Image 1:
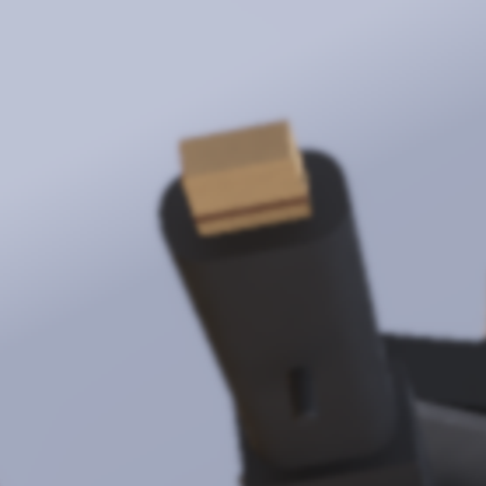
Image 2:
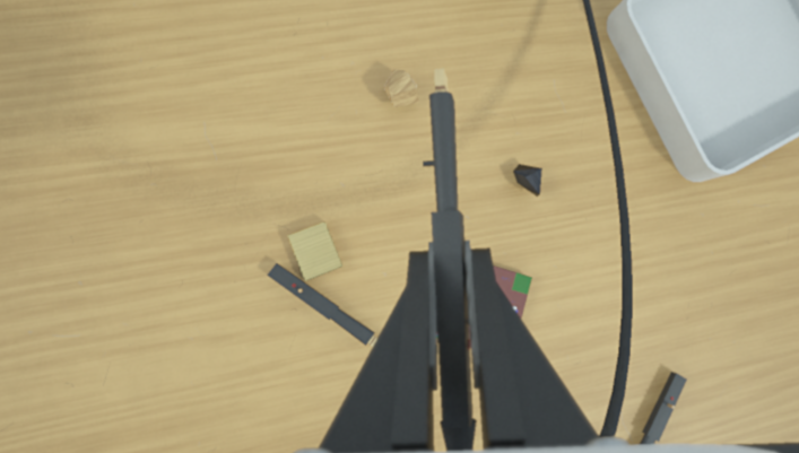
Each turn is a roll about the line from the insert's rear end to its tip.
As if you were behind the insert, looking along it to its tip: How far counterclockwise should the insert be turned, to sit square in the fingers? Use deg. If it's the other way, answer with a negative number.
-7.1
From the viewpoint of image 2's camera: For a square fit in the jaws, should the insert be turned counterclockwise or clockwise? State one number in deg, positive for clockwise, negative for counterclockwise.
7.1
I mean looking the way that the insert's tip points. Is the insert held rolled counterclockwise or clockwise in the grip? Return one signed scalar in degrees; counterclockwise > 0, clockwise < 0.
7.1
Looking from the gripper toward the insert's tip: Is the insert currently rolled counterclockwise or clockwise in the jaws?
Counterclockwise
